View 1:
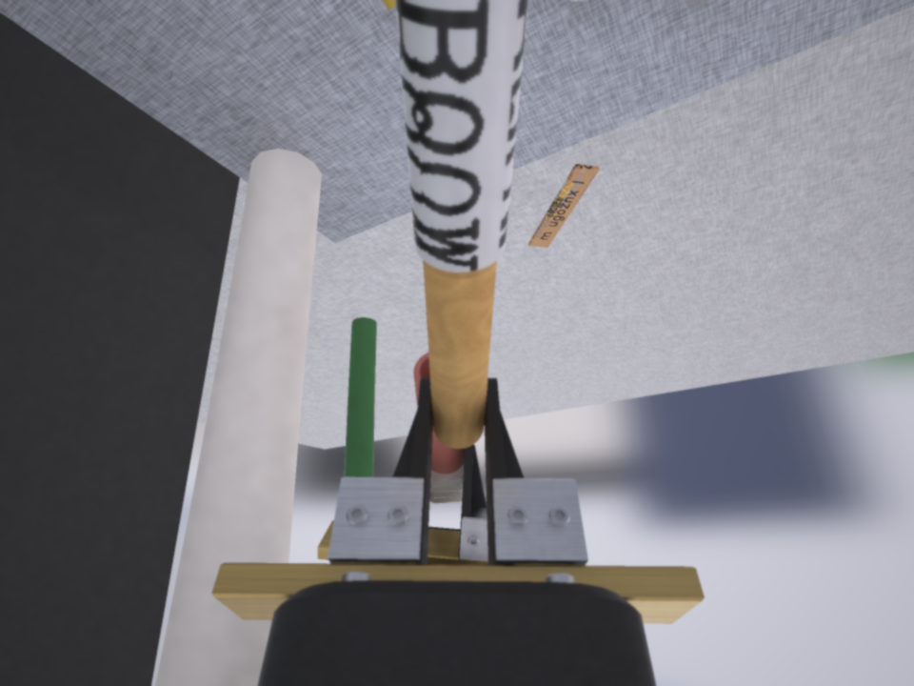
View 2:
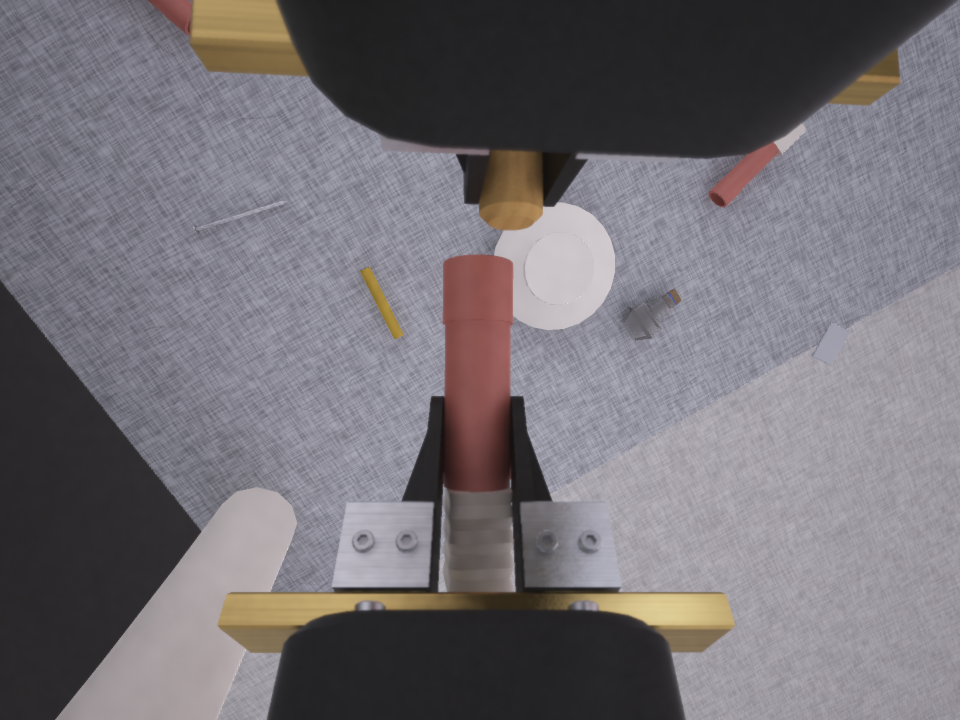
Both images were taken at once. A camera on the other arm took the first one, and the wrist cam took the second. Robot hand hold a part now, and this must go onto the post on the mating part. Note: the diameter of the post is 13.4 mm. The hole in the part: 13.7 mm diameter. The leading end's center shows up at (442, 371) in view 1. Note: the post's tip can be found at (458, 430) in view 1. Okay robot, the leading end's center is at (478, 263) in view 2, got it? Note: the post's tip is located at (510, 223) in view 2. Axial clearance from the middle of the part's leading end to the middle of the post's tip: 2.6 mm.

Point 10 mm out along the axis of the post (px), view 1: (458, 448)
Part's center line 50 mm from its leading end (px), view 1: (444, 448)
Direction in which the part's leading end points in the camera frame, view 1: [0.00, -0.63, -0.77]
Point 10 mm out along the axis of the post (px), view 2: (511, 270)
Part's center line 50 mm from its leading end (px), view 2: (477, 466)
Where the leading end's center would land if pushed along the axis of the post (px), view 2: (478, 252)
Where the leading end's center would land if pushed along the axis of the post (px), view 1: (442, 365)

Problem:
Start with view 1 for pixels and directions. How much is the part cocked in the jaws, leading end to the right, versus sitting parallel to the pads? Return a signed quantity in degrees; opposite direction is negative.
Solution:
0.2

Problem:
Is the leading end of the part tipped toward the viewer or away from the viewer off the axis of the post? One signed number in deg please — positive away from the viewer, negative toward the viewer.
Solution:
-1.5

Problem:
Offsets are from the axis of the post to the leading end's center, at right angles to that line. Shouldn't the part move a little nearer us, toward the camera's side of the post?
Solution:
Yes
